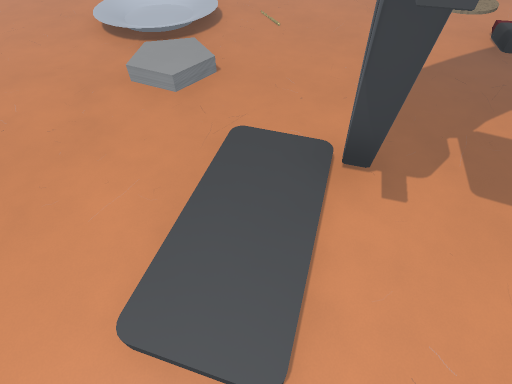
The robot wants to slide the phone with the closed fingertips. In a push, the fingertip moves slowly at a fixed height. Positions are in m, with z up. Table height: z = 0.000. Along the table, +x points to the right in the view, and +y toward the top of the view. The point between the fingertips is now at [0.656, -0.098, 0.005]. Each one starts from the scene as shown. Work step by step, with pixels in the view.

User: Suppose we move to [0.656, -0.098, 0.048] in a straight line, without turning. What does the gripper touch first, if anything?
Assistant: Path of the gripper's tip: [355, 162] to [373, 106]
Height above the table: 0.005 m to 0.048 m
Nothing is in the way.
Answer: Nothing

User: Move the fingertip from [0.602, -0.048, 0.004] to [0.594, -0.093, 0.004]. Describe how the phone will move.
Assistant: Center of mass: [249, 219]
Path: [273, 119] to [264, 157]
The line of the push goes through the center of mass.
That leaves almost no lever to turn it.
Answer: It slides along with almost no turn.

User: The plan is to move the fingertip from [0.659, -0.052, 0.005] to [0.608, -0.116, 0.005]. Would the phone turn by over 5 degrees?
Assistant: Center of mass: [249, 219]
Path: [346, 122] to [287, 181]
The line of the push goes through the center of mass.
That leaves almost no lever to turn it.
Answer: No.

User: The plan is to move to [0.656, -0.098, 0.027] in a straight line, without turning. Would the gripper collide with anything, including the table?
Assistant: Path of the gripper's tip: [355, 162] to [364, 135]
Height above the table: 0.005 m to 0.027 m
Nothing is in the way.
Answer: No.

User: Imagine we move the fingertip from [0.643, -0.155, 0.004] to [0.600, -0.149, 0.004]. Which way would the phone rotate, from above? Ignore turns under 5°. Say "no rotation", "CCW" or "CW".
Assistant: Center of mass: [249, 219]
Path: [353, 232] to [276, 223]
The line of the push goes through the center of mass.
That leaves almost no lever to turn it.
Answer: no rotation
